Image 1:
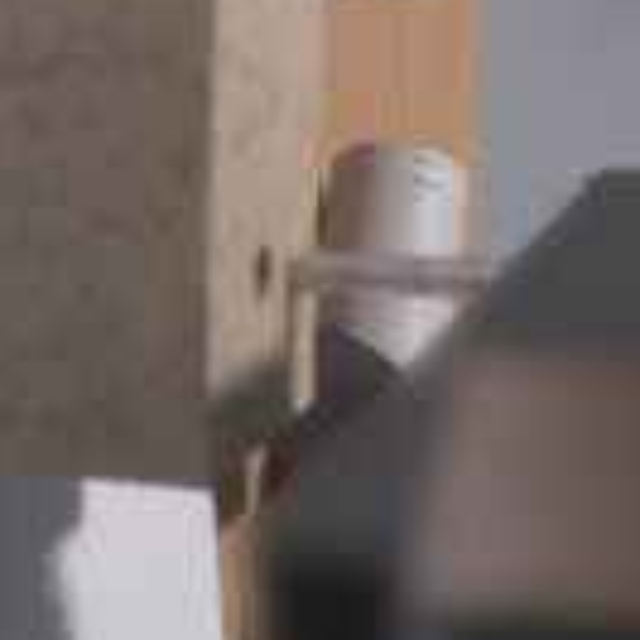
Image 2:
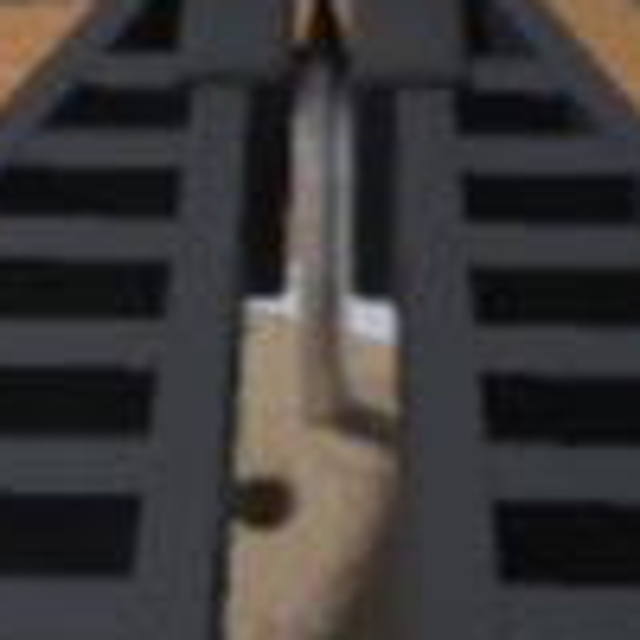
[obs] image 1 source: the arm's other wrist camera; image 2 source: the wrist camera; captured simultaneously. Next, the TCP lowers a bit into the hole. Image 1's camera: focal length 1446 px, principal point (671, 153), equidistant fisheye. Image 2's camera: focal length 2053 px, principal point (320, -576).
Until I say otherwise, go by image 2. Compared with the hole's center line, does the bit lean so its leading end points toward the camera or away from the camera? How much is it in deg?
1° away
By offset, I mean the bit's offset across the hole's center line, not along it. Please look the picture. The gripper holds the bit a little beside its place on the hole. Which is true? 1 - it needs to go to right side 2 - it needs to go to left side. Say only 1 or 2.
2
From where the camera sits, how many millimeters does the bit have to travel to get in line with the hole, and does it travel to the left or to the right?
4 mm, to the left
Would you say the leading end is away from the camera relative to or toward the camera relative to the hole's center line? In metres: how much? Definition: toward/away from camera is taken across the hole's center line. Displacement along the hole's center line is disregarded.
0.008 m away
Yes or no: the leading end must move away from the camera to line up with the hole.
no
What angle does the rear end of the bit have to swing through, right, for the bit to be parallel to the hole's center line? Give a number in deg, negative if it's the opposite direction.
1
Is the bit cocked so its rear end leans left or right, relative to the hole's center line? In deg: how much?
1° left
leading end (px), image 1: (295, 271)
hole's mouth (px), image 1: (262, 274)
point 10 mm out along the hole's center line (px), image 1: (391, 282)
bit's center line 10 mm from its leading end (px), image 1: (414, 276)
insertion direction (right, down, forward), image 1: [-1.00, -0.05, 0.00]
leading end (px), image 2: (324, 405)
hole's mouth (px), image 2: (263, 501)
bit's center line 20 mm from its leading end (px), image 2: (323, 151)
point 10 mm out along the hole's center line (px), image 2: (264, 370)
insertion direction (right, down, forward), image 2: [-0.01, 0.96, 0.27]
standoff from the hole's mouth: 0.000 m
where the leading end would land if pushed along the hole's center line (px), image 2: (324, 407)
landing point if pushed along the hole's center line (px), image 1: (292, 271)
